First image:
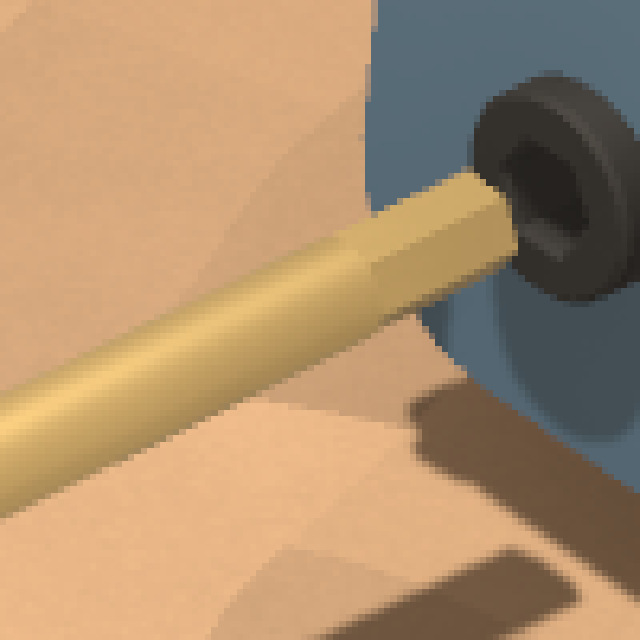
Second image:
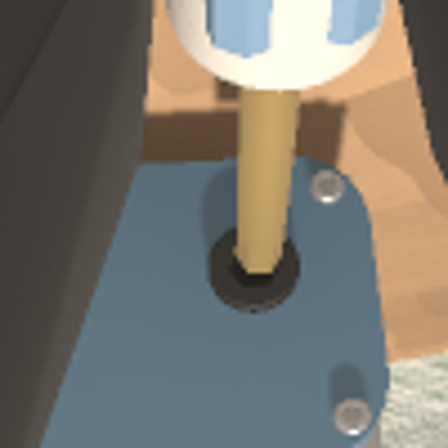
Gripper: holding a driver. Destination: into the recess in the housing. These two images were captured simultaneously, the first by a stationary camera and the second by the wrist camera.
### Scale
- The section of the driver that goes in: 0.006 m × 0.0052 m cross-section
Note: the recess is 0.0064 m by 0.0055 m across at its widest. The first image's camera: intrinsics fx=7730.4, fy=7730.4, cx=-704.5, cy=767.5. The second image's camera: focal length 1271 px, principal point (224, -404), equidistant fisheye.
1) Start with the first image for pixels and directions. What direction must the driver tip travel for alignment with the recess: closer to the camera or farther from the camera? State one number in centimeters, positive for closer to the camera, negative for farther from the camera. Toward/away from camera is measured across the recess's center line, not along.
0.06

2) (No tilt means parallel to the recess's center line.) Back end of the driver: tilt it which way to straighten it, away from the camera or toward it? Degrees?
Toward the camera, 2.7°

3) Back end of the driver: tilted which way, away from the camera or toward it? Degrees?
Away from the camera, 2.7°
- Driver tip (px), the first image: (486, 218)
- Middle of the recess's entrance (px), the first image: (544, 199)
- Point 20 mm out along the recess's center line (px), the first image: (267, 330)
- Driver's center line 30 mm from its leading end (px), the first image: (53, 431)
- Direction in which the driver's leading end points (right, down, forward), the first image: [0.82, -0.40, 0.41]
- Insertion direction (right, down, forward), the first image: [0.81, -0.38, 0.45]
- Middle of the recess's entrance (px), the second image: (253, 264)
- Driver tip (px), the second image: (258, 255)
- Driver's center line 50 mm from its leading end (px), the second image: (270, 89)
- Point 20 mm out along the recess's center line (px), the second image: (253, 218)
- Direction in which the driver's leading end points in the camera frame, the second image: [0.00, 0.76, 0.65]
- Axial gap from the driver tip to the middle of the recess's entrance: 0.35 cm
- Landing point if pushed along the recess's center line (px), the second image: (258, 263)
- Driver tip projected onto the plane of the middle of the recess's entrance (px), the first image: (534, 195)
